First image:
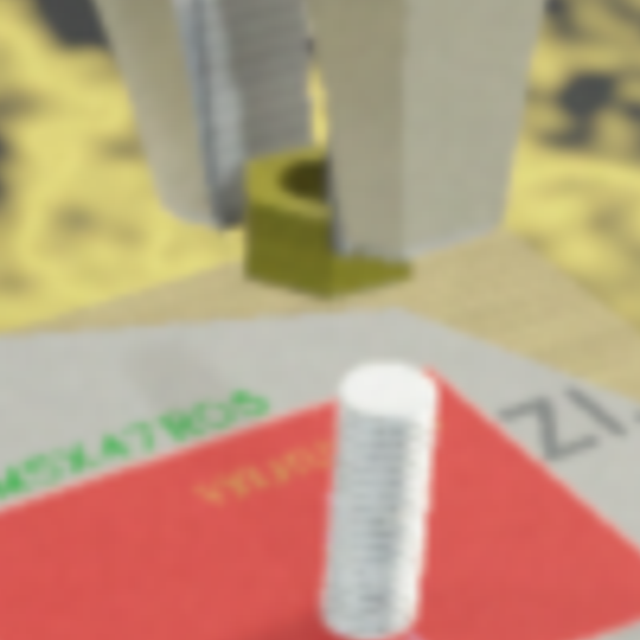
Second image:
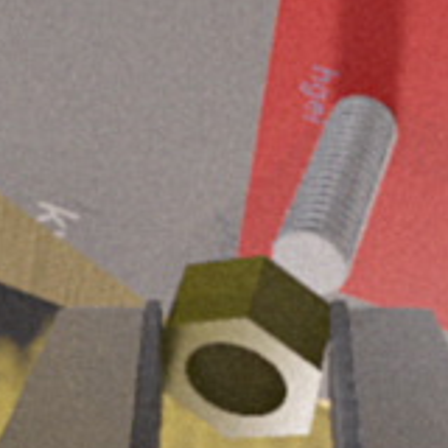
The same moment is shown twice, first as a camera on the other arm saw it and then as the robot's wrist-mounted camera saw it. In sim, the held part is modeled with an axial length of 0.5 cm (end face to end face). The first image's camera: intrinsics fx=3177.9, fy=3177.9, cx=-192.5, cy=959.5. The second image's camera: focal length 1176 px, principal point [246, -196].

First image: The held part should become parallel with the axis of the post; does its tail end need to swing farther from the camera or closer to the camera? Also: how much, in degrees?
7° closer

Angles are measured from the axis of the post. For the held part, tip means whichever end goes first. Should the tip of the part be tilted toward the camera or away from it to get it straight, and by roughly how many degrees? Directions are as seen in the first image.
Away from the camera, 7°

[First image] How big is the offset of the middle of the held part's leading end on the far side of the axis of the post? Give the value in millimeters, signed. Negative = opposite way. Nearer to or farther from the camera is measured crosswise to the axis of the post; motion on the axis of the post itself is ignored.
-4.4

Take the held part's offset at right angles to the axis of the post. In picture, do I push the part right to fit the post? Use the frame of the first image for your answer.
Yes

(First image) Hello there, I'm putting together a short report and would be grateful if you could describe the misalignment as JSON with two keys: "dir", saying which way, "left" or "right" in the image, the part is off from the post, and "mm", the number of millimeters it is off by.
{"dir": "left", "mm": 4.3}
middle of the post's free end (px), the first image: [387, 389]
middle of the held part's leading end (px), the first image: [324, 263]
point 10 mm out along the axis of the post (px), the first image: [399, 246]
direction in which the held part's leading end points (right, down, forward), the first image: [0.02, 0.80, 0.60]
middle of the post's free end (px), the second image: [309, 263]
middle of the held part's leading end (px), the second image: [256, 311]
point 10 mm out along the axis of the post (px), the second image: [267, 368]
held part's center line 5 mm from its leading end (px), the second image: [236, 379]
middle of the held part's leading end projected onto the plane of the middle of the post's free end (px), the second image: [305, 195]
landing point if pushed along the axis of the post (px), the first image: [313, 426]

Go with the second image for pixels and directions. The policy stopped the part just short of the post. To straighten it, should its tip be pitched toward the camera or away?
Its tip should be pitched away from the camera.

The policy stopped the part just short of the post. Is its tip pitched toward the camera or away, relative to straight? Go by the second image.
Its tip is pitched toward the camera.
